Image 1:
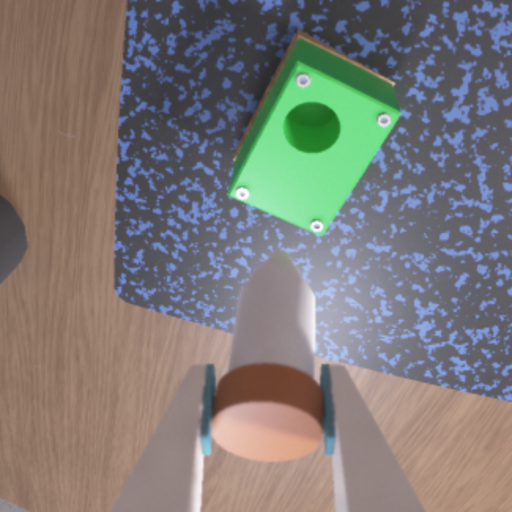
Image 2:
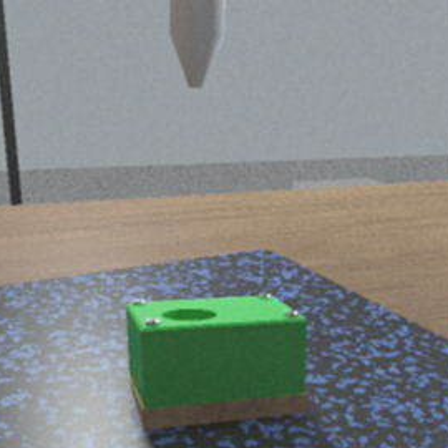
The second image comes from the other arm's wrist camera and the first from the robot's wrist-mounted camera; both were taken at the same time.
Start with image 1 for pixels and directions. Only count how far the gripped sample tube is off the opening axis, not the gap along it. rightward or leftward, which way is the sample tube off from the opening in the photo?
leftward
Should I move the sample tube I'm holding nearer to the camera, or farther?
I should move it farther.
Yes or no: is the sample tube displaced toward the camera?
Yes
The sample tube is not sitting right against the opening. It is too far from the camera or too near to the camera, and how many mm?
Too near to the camera, by 1.4 mm.
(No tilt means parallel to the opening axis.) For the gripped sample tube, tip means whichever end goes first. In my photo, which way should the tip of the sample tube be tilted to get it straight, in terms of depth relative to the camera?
Away from the camera
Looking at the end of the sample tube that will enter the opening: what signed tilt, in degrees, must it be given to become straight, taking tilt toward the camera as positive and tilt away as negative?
-3°
